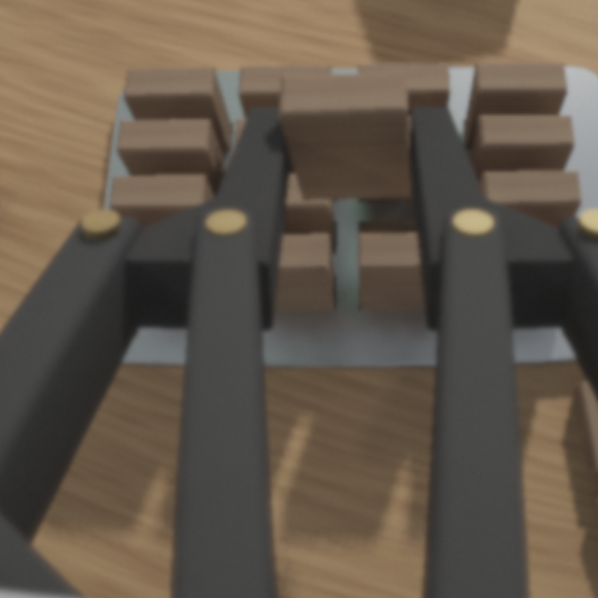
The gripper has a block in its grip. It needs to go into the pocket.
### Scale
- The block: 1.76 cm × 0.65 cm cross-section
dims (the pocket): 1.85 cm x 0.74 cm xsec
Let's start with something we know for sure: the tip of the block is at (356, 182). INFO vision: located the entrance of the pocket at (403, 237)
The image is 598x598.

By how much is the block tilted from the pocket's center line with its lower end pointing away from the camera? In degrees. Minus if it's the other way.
-1.5
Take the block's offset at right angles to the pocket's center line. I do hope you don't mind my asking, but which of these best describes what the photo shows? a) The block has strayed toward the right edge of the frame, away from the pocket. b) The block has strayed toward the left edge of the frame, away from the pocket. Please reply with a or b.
b
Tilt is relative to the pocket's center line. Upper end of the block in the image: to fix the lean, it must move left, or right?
right
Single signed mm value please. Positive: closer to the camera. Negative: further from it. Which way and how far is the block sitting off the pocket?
4
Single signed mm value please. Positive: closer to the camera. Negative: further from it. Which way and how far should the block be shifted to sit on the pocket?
-4
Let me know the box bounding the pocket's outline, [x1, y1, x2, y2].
[358, 219, 449, 254]
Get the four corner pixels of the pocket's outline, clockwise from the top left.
(358, 220), (448, 219), (449, 253), (358, 254)
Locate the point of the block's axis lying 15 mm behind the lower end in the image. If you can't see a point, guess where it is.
(350, 138)
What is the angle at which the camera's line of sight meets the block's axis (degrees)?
26.4
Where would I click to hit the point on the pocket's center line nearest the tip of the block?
(409, 162)
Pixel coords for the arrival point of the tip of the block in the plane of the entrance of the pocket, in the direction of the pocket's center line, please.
(360, 254)
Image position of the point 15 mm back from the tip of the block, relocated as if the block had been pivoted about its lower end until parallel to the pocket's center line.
(354, 140)
